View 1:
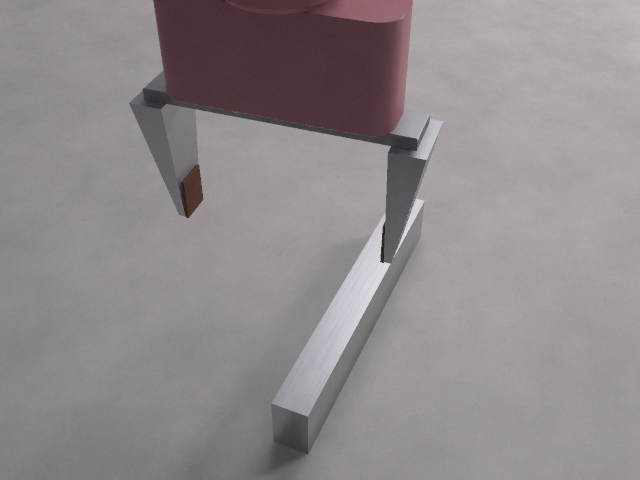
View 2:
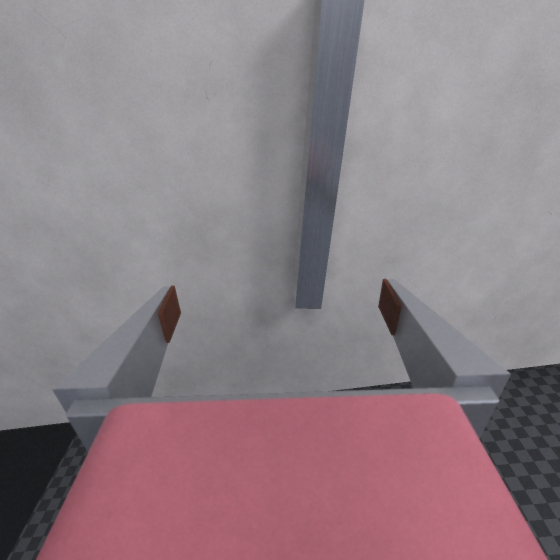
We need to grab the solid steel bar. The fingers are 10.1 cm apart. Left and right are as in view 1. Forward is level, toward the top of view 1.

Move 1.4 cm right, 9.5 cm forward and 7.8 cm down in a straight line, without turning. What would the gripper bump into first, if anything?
The solid steel bar
